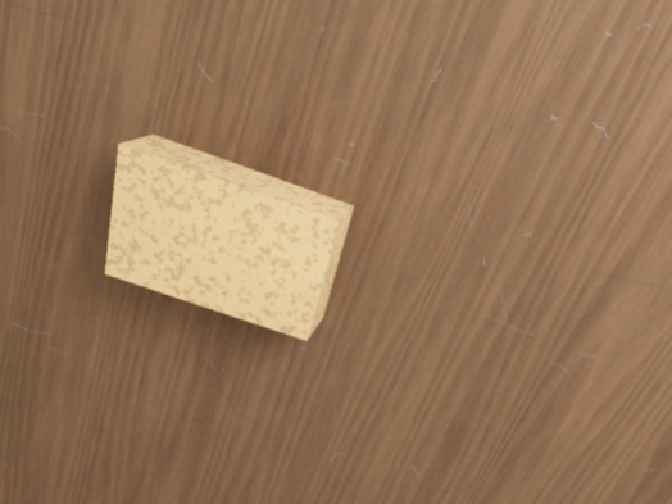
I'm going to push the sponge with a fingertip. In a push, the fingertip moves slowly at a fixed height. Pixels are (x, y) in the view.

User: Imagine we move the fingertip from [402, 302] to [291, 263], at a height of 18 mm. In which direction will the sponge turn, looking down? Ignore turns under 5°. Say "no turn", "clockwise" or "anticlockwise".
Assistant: no turn
